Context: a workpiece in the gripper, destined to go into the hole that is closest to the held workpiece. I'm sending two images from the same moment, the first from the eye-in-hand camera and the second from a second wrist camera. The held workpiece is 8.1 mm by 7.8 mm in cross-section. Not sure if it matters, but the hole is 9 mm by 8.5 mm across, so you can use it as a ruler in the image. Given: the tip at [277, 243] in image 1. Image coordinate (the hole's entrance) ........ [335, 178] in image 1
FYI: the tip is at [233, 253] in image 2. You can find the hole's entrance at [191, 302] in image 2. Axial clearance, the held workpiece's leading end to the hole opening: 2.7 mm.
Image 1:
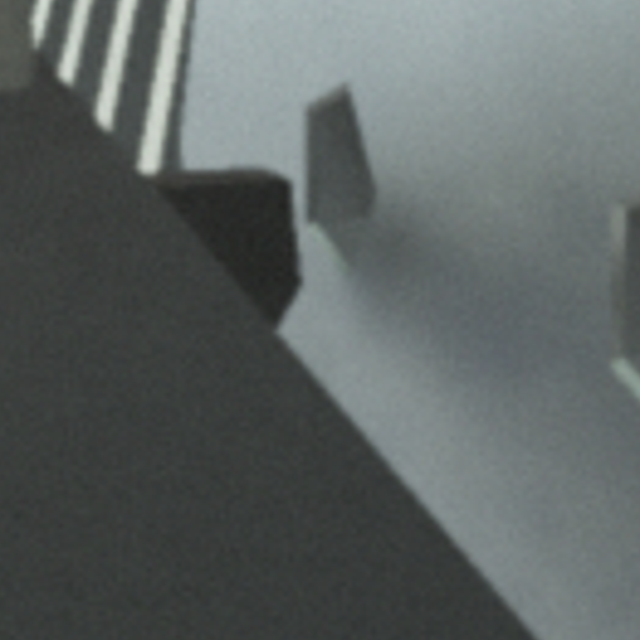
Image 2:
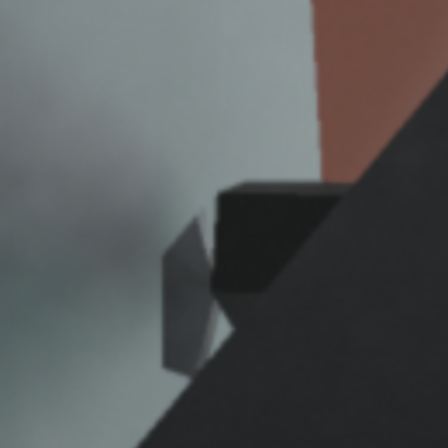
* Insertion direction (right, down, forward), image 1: [0.99, -0.07, 0.16]
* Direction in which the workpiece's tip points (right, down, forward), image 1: [0.99, -0.06, 0.09]
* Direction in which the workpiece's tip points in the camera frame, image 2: [-0.99, -0.02, 0.12]
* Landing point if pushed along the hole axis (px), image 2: [183, 249]
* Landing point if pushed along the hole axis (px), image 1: [330, 239]
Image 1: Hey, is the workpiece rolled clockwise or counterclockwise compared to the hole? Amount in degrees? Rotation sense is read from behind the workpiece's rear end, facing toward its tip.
Clockwise, 17°
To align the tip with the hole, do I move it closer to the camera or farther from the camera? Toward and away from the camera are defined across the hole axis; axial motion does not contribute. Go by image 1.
Closer
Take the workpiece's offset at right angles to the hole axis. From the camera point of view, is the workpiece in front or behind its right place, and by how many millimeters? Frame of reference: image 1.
Behind, 1 mm
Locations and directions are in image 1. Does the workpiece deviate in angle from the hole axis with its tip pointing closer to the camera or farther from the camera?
Closer
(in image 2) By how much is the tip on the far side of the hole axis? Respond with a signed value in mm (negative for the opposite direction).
-2
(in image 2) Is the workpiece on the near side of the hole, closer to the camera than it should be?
Yes
